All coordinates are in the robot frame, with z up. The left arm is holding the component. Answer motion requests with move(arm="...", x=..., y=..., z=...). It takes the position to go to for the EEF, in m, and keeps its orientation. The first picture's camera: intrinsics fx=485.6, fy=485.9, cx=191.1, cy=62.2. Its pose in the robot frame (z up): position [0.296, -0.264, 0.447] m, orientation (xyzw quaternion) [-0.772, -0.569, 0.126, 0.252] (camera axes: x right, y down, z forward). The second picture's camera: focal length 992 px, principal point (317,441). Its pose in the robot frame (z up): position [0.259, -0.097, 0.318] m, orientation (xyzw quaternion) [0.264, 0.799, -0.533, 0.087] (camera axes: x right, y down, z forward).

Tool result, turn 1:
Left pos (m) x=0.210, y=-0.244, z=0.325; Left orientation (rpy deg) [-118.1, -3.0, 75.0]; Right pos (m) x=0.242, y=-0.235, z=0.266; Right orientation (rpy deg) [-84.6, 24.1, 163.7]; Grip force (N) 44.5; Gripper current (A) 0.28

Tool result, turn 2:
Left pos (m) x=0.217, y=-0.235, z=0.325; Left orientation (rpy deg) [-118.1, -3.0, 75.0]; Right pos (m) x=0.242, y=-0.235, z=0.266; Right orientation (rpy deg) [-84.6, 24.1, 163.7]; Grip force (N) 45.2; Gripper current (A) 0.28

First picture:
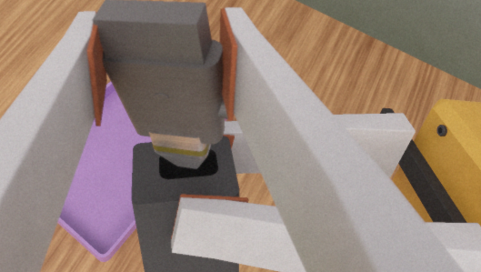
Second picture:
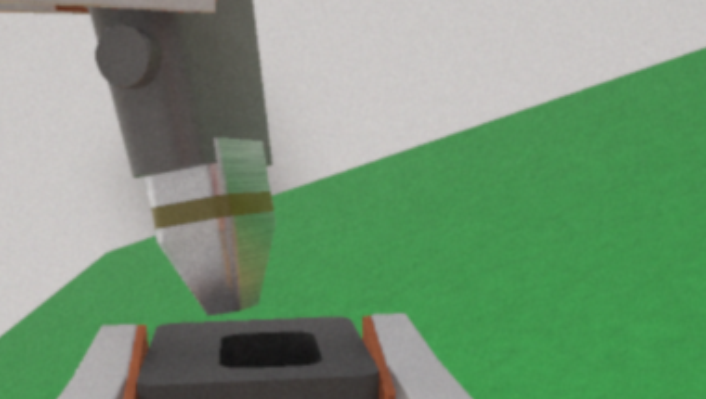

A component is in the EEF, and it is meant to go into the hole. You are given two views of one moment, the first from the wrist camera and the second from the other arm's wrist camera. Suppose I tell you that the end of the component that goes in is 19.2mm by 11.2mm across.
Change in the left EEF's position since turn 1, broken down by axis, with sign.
x=0.007, y=0.009, z=0.000

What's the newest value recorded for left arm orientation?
[-118.1, -3.0, 75.0]

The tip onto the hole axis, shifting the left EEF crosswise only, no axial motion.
move(arm="left", x=0.213, y=-0.234, z=0.323)
